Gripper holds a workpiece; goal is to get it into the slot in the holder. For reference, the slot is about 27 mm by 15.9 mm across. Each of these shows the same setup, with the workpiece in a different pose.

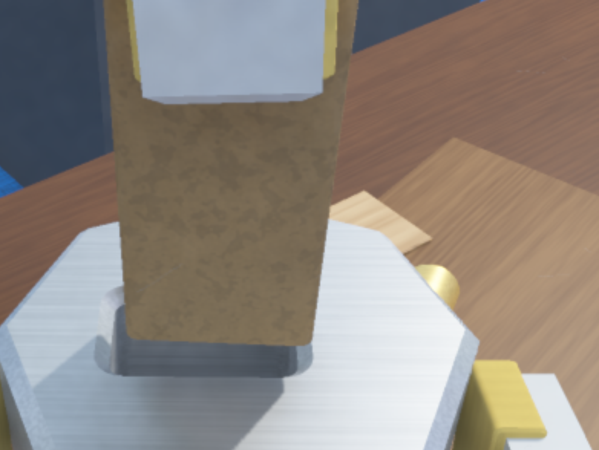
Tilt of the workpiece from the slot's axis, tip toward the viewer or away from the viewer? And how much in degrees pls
4.4 deg away

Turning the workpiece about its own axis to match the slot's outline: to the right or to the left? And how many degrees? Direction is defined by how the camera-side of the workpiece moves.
2.1 deg right

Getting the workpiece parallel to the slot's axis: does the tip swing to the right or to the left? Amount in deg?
0.3 deg right

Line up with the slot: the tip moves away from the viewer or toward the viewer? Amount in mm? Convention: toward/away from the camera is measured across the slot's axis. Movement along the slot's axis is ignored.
1 mm away
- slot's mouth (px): (203, 328)
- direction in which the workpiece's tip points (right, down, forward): [-0.01, 0.66, 0.75]

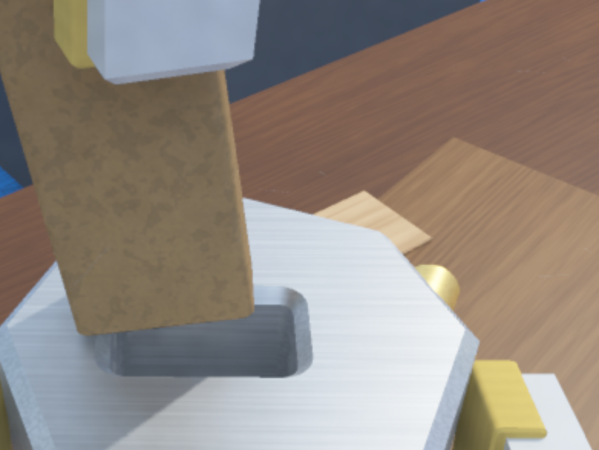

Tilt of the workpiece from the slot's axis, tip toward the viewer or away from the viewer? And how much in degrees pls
3.7 deg toward

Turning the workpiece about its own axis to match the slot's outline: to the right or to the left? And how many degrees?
0.4 deg left

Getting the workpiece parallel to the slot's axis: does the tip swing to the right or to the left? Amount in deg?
8.8 deg left

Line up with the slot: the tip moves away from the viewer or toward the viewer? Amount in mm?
4 mm toward
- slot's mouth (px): (203, 328)
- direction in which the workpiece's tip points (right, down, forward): [0.15, 0.75, 0.65]

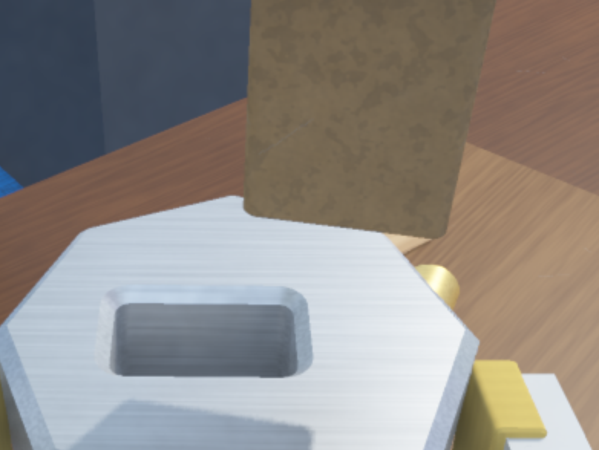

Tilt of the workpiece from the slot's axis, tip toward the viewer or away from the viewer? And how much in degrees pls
0.1 deg toward

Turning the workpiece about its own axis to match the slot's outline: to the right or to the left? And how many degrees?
11.3 deg right

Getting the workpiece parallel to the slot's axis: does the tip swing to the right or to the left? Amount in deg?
0.0 deg

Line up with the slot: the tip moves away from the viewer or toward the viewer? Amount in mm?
2 mm toward
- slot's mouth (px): (203, 328)
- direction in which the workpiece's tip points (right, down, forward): [-0.01, 0.72, 0.70]
